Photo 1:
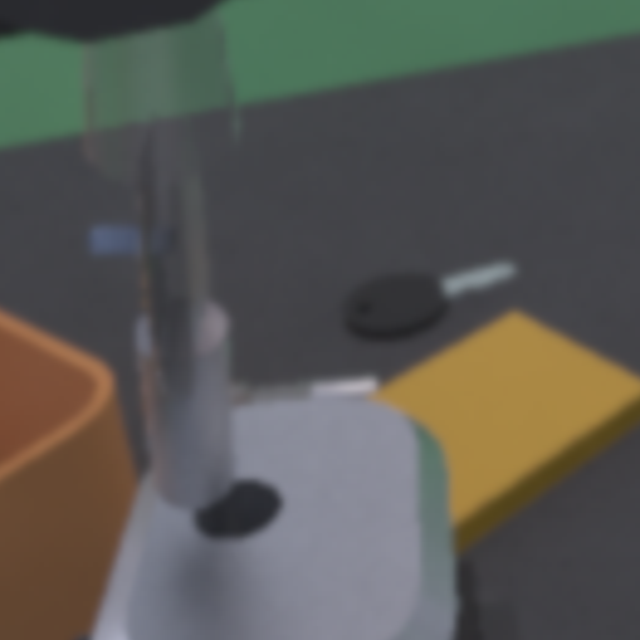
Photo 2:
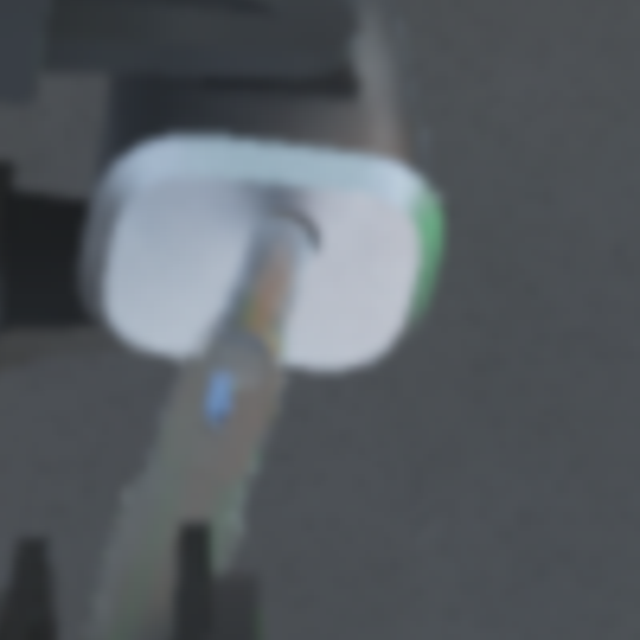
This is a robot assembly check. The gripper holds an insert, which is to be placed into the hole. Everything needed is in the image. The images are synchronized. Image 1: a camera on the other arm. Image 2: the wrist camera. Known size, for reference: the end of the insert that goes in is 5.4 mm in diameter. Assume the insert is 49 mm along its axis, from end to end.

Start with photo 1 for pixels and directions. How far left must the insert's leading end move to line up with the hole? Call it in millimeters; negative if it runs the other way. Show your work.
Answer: Tip at (195, 476), hole at (237, 508)
Gap along the axis ≈ 3.5 mm
Pushed straight in, it lands at (199, 519)
Its miss has a component of 38.9 px left
Scale that way ≈ 15.13 px/mm
Offset = 38.9 / 15.13 = 2.6 mm
Answer: -2.6

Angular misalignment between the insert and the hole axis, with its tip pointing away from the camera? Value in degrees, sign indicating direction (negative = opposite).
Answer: 15

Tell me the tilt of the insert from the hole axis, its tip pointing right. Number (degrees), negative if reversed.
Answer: 0
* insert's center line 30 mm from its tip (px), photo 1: (162, 125)
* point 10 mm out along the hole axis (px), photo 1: (227, 386)
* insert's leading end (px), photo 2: (282, 242)
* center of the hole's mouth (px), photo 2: (284, 242)
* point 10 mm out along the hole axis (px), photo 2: (288, 318)
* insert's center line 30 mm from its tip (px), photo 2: (179, 523)
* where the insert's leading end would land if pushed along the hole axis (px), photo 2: (281, 217)

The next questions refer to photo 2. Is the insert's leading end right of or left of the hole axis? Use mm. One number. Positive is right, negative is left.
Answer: -0.2
